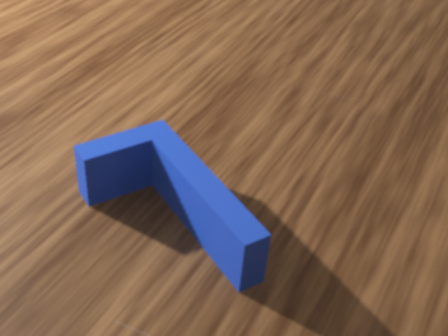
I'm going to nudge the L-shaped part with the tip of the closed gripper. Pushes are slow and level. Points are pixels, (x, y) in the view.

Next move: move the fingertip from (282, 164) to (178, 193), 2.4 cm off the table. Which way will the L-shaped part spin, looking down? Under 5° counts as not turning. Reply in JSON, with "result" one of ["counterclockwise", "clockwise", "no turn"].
{"result": "clockwise"}
